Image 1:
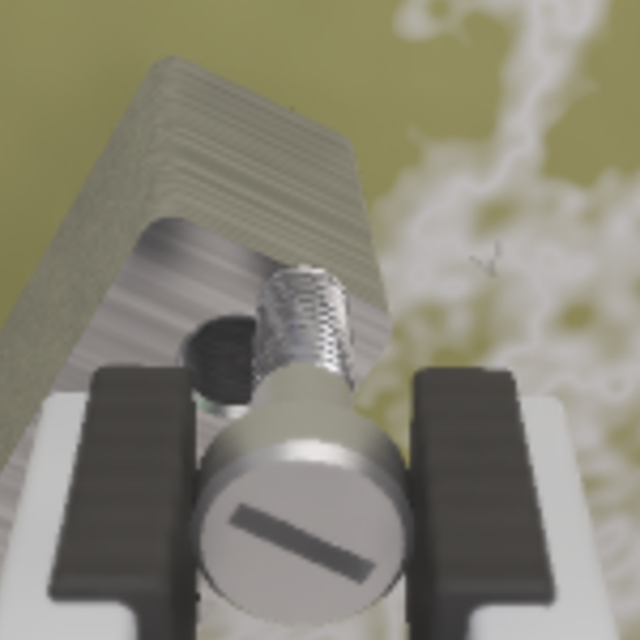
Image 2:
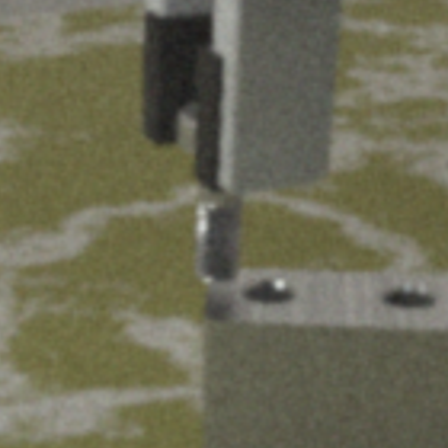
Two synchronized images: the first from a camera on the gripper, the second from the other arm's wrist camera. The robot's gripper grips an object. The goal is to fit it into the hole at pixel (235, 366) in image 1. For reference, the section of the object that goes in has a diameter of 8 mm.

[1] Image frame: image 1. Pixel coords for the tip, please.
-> (303, 304)
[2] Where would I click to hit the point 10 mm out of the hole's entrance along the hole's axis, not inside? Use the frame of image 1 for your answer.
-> (239, 437)
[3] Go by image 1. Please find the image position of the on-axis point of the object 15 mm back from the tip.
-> (303, 411)
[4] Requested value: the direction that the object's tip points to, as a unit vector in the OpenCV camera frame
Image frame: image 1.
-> [0.01, -0.36, 0.93]
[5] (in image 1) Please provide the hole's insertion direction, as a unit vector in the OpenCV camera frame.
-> [-0.07, -0.36, 0.93]
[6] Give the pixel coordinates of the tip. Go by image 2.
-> (216, 274)
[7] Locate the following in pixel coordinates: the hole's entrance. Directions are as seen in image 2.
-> (269, 291)
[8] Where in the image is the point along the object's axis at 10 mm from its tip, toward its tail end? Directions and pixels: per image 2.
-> (219, 222)
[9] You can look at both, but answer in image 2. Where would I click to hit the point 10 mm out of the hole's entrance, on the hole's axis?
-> (270, 238)
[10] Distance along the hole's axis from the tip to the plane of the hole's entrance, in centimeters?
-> 0.2 cm
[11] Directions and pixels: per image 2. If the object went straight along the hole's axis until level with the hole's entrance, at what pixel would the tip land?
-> (216, 287)
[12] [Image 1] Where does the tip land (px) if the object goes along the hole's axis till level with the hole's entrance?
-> (301, 289)
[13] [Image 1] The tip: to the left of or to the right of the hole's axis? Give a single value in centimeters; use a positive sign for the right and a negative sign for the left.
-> 0.6
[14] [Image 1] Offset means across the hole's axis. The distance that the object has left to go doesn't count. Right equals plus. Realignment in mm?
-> -6 mm
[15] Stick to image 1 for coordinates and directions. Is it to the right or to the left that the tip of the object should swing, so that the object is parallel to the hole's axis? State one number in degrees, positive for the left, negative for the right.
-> 4.1
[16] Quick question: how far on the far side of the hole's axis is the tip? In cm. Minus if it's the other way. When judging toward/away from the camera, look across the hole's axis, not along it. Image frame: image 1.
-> -0.7
